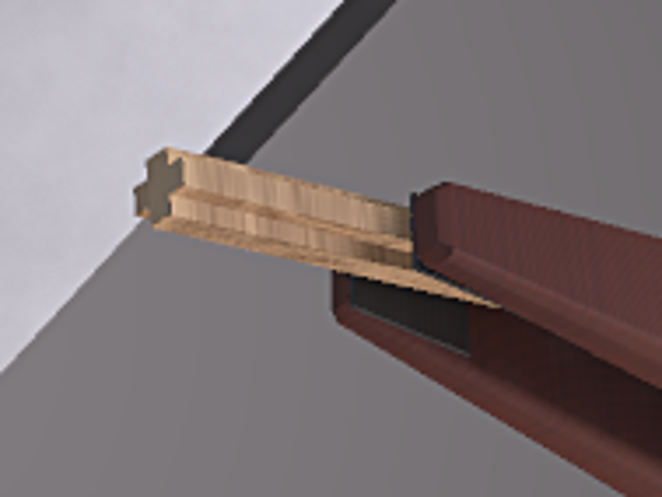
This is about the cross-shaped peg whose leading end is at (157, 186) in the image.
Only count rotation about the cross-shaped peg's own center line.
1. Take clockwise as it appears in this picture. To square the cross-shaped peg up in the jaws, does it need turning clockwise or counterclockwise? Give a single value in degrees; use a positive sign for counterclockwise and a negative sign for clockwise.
+7
